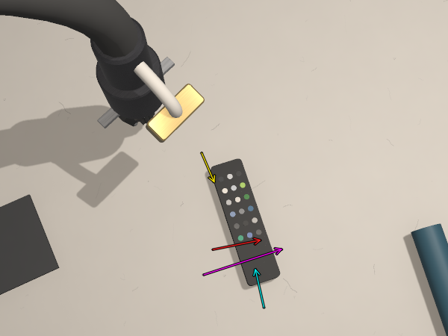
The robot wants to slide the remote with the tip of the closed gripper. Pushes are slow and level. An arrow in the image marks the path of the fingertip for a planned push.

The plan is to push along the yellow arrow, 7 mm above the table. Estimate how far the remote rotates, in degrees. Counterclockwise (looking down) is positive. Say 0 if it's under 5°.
0
